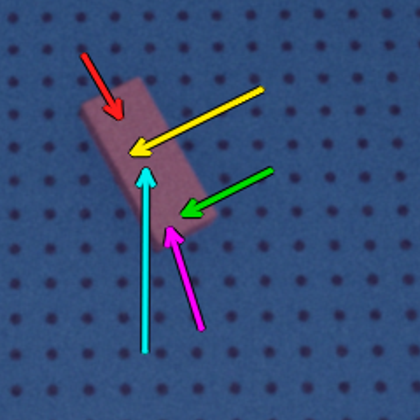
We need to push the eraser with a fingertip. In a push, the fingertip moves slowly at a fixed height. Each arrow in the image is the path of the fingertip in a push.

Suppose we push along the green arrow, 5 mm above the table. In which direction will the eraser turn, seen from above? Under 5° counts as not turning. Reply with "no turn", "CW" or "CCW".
CW
